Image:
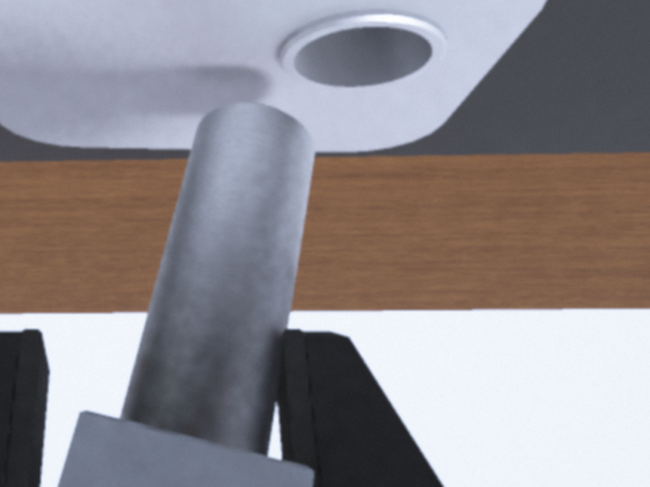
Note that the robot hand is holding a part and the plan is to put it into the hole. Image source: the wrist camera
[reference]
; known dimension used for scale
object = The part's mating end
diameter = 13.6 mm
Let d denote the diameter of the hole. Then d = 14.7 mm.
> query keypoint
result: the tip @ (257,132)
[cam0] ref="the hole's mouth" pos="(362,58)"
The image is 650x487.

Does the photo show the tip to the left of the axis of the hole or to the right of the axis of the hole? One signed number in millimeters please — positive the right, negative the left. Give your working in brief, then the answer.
Tip at (257,132), hole at (362,58)
Gap along the axis ≈ 5.0 mm
Pushed straight in, it lands at (255,92)
Its miss has a component of 108.5 px to the left
Scale that way ≈ 9.02 px/mm
Offset = 108.5 / 9.02 = 12.0 mm
So: -12.0
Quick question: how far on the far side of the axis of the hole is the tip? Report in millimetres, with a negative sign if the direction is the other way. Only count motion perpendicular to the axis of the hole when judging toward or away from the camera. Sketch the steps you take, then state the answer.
Tip at (257,132), hole at (362,58)
Gap along the axis ≈ 5.0 mm
Pushed straight in, it lands at (255,92)
Its miss has a component of 26.4 px further from the camera
Scale that way ≈ 3.76 px/mm
Offset = 26.4 / 3.76 = 7.0 mm
So: 7.0
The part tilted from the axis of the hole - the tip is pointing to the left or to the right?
Right
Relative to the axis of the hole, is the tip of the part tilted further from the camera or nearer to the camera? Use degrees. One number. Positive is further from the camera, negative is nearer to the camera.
21
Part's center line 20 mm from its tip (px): (226,278)
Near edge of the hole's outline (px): (364,26)
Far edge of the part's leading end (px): (258,160)
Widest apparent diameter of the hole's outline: 139 px
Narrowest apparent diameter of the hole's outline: 59 px
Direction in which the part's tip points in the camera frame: [0.22, -0.73, 0.65]
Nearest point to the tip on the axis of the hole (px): (366,101)
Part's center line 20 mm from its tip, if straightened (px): (264,307)
